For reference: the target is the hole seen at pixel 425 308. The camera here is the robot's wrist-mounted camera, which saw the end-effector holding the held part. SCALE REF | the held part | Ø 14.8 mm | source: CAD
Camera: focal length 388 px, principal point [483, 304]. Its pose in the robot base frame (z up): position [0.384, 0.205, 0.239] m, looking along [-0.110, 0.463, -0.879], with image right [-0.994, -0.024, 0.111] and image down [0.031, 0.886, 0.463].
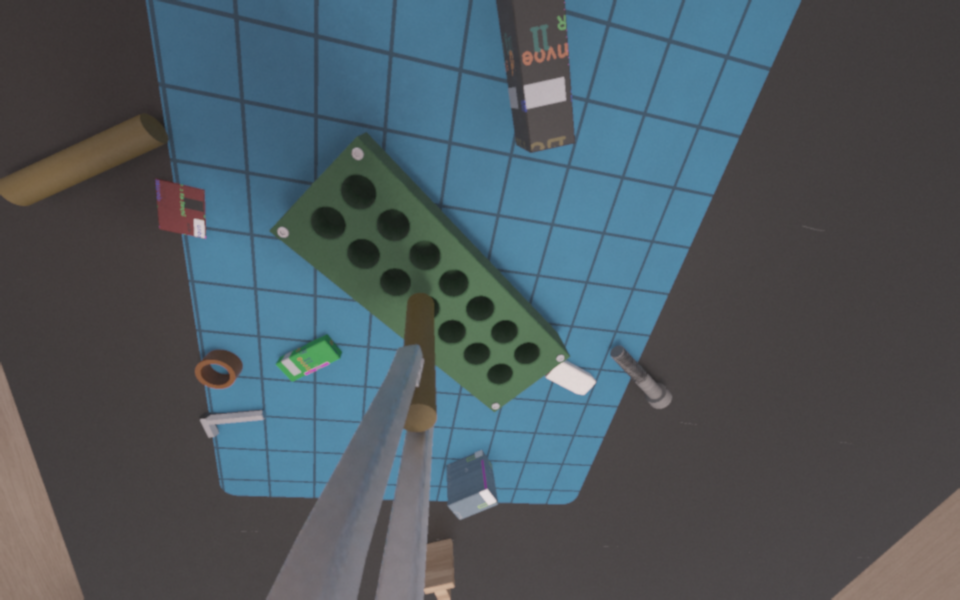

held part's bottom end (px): [420, 304]
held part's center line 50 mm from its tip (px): [418, 361]
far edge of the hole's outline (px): [424, 321]
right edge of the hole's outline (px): [439, 309]
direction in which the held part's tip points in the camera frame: [-0.12, -0.51, 0.85]
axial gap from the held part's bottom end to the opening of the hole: 14 mm
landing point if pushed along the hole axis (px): [421, 293]
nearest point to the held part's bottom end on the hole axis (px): [424, 320]
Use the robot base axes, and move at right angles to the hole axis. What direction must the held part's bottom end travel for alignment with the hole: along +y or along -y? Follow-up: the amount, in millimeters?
+y, 10 mm
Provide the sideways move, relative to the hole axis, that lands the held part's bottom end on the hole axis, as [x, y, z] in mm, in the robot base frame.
[-1.8, 10.2, 0.0]
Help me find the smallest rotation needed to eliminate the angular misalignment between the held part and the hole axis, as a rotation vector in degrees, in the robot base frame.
[3, 1, 0]
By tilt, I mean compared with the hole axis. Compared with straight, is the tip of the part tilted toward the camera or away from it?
The tip is tilted 3.3° toward the camera.
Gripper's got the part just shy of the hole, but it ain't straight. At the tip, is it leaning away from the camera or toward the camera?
Toward
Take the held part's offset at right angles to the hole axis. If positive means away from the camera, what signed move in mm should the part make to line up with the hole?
+10 mm
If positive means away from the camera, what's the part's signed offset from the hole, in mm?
-10 mm
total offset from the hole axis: 10 mm
